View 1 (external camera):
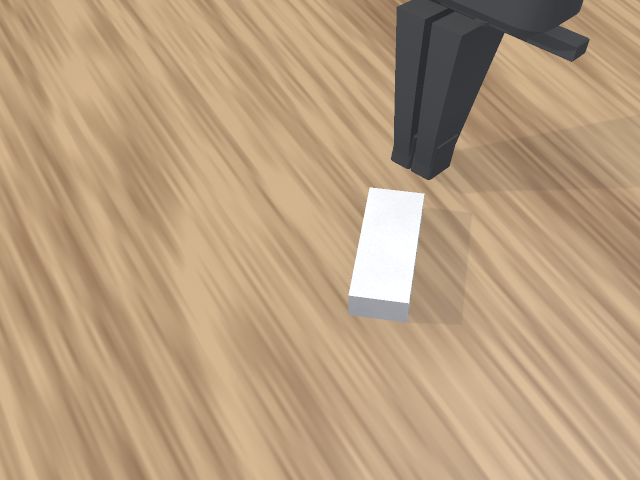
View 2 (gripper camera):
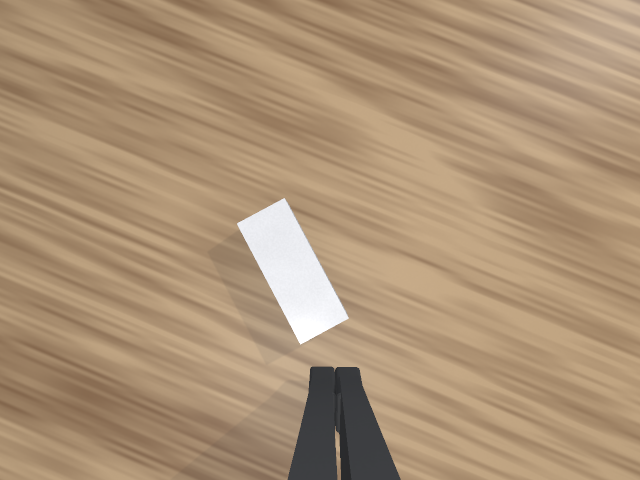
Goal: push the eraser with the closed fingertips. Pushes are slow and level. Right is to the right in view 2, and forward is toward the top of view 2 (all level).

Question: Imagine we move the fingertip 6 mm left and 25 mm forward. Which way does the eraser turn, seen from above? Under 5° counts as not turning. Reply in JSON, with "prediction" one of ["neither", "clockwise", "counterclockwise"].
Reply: {"prediction": "neither"}

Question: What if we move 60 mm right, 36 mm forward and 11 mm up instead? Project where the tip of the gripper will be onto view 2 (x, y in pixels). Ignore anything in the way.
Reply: (501, 295)

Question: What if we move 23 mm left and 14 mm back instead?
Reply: (275, 419)

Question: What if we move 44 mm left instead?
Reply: (223, 383)

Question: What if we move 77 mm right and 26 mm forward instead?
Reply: (531, 317)
